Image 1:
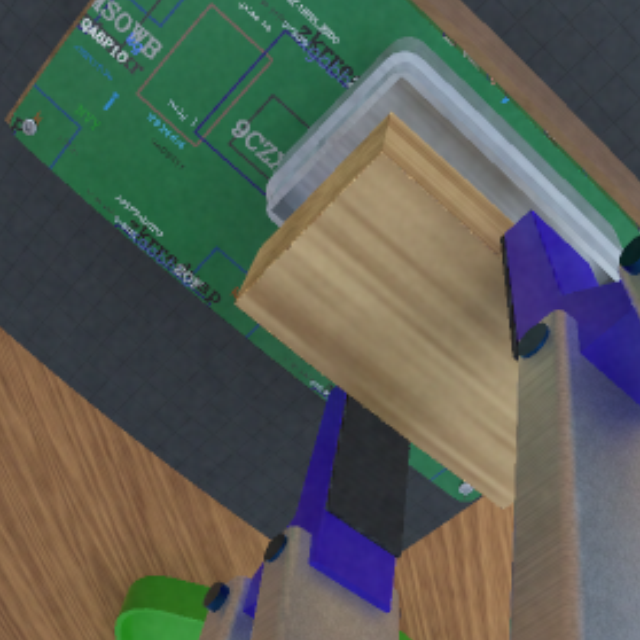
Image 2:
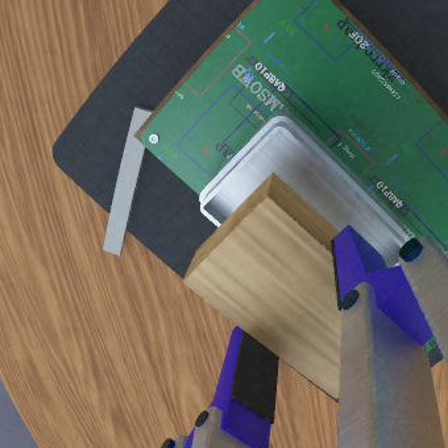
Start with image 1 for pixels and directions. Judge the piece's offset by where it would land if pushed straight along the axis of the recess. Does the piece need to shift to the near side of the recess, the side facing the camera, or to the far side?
far

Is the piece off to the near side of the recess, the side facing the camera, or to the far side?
near
